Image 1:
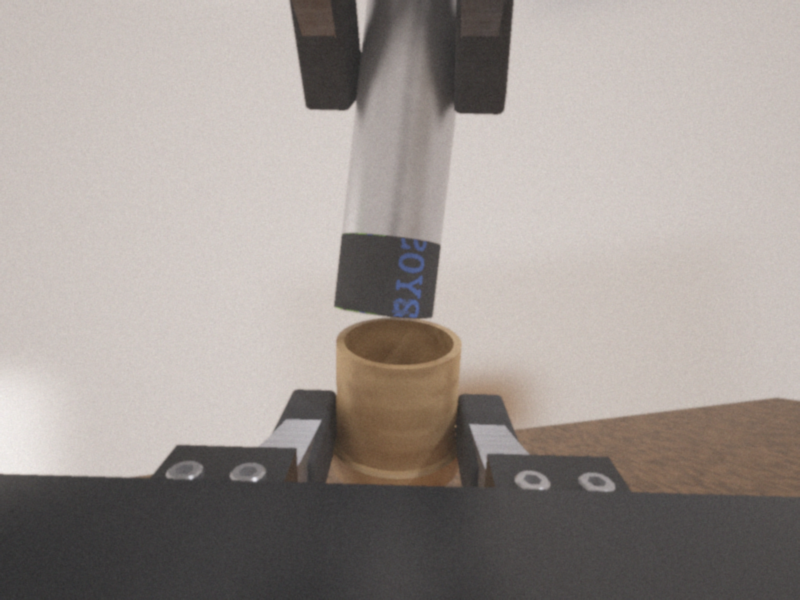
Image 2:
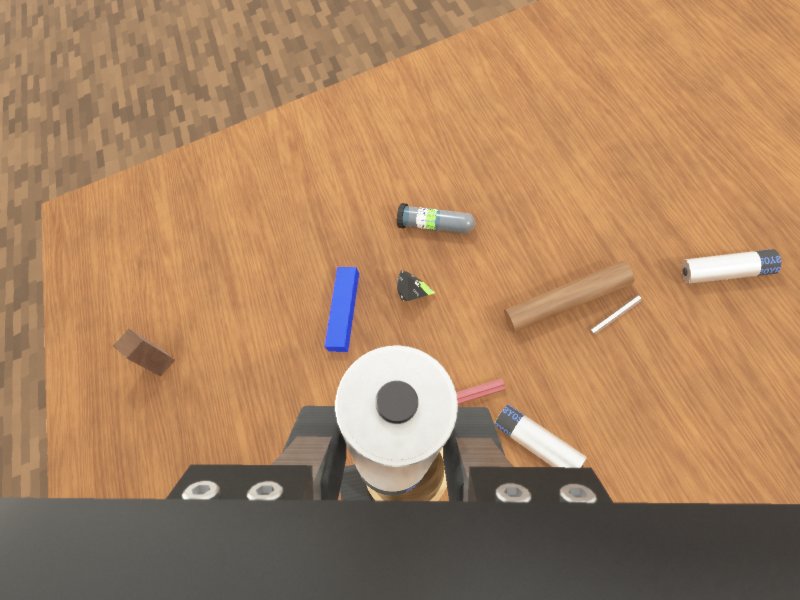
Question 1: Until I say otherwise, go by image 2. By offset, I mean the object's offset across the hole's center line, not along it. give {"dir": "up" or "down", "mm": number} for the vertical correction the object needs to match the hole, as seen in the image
{"dir": "down", "mm": 4}
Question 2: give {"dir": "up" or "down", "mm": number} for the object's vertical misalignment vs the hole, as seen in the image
{"dir": "up", "mm": 4}
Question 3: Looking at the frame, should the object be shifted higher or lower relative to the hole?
Lower
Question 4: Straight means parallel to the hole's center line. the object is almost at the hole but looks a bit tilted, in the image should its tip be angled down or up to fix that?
its tip should be angled up.
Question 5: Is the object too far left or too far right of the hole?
left
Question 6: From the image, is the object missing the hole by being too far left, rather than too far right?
Yes
